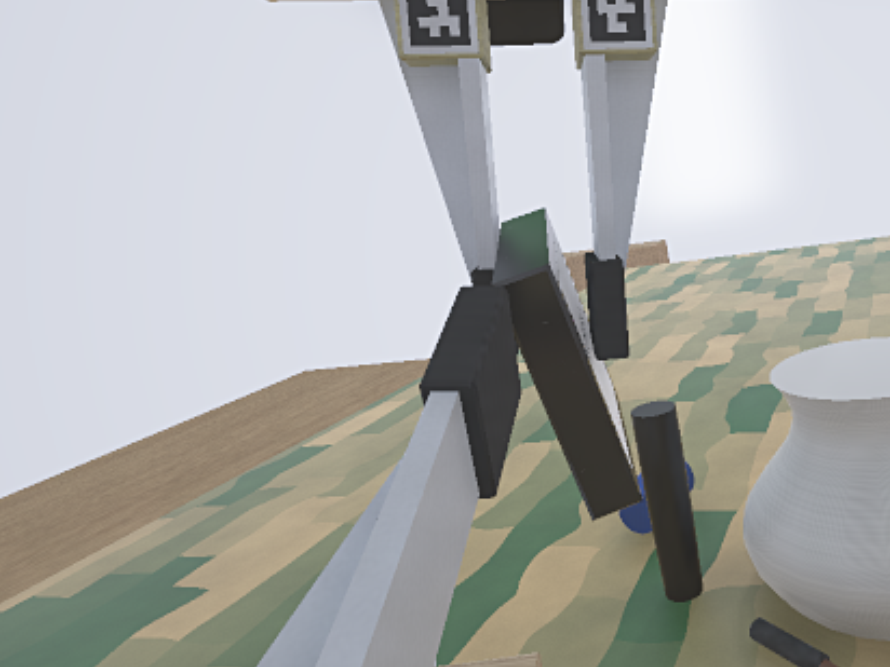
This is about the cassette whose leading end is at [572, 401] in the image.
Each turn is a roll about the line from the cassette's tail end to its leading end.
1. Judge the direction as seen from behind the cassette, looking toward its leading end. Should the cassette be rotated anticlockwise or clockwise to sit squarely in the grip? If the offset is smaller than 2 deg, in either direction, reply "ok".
Anticlockwise

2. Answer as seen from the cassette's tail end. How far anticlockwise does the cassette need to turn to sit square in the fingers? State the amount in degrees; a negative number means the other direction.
16

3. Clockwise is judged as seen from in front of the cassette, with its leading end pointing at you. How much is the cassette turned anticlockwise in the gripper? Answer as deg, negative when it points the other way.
16
